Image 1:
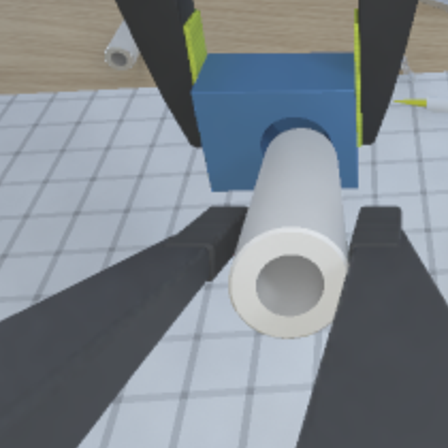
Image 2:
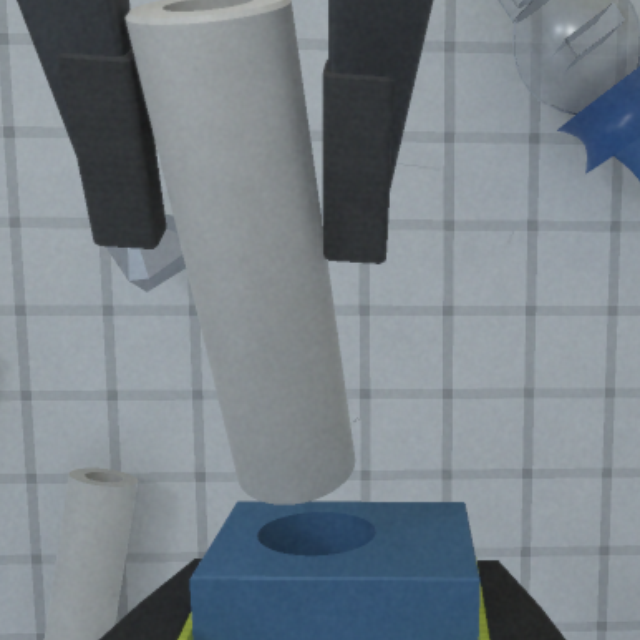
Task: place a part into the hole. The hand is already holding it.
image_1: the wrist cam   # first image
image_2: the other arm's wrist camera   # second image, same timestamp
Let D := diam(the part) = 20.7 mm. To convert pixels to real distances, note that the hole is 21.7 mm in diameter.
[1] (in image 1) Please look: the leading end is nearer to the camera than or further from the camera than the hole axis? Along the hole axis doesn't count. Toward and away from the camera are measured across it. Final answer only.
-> nearer

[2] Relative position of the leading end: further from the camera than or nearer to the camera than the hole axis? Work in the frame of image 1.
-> nearer

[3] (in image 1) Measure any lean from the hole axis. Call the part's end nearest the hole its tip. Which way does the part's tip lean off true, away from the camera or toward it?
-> Away

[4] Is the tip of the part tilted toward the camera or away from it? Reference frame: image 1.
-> away

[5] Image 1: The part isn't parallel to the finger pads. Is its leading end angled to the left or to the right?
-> left

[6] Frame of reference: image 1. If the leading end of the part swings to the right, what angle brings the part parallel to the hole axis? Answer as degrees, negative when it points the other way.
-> +1

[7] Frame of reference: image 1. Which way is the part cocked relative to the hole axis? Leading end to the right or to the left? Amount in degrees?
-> 1° left
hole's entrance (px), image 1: (296, 146)
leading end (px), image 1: (301, 163)
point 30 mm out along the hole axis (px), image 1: (286, 213)
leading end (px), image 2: (296, 465)
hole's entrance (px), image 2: (317, 532)
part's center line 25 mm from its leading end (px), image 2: (272, 341)
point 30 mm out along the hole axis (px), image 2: (314, 371)
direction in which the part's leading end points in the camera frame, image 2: [0.07, 0.83, 0.56]
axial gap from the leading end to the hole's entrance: 14.0 mm
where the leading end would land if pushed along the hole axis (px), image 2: (298, 540)
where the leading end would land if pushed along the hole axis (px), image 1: (304, 135)
